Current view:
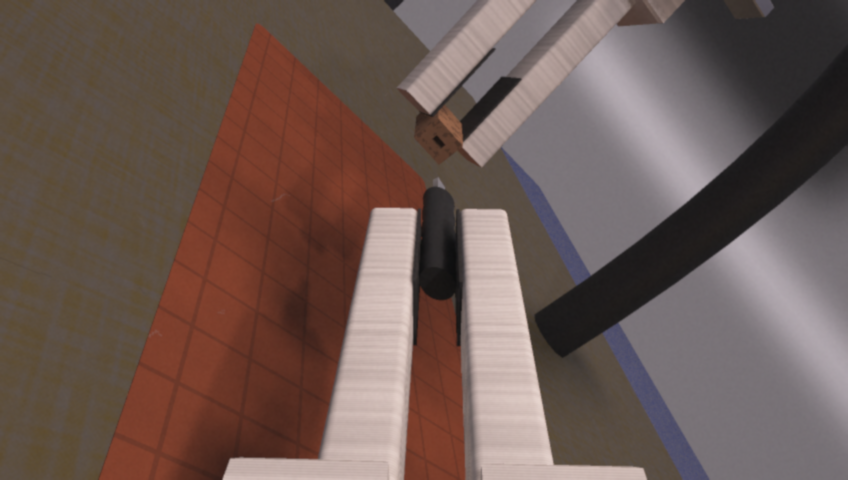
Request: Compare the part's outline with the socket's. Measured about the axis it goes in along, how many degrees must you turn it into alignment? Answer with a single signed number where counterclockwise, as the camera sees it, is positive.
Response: +9.4 degrees

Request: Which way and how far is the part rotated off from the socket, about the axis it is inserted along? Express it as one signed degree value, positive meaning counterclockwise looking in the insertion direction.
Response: -9.4°

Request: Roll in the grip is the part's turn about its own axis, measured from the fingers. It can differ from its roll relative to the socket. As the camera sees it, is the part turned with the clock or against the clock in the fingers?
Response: against

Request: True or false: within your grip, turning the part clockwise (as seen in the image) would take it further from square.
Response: False

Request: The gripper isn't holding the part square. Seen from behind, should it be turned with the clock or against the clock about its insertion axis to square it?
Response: It should be turned with the clock.

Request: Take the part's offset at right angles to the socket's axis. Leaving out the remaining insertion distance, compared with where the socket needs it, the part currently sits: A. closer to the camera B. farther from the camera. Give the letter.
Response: B
